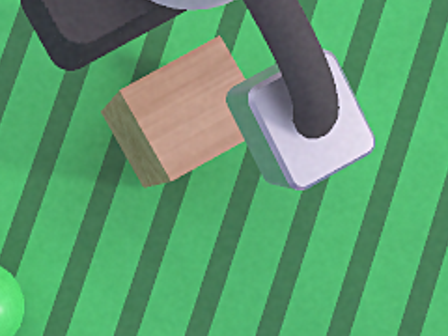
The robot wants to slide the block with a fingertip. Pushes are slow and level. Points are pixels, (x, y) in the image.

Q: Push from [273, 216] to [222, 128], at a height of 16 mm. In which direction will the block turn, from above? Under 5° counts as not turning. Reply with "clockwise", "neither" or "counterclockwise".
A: counterclockwise

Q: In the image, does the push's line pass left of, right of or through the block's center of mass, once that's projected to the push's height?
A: Right of it

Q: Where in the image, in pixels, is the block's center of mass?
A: [178, 118]

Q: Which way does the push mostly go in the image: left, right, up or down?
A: up
